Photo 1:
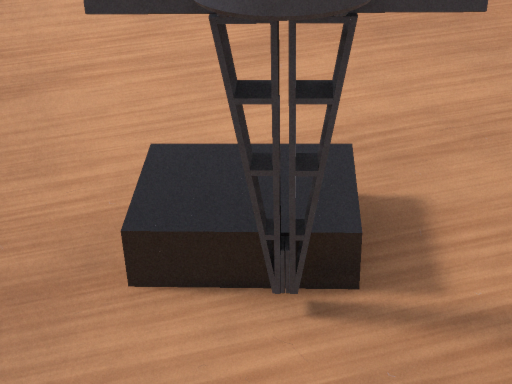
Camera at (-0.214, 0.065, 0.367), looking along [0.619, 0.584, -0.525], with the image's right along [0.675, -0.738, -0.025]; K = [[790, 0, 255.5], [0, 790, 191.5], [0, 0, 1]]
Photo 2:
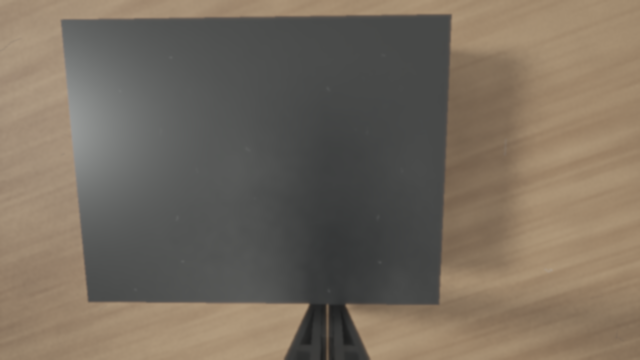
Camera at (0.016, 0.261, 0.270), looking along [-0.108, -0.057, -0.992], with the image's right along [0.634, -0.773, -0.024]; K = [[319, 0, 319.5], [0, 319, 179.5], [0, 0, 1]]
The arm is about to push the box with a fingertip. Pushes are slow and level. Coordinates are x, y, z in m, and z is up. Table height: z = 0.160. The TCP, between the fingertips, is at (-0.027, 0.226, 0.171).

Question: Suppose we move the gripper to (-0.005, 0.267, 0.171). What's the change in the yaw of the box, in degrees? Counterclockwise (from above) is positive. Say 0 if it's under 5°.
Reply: 0
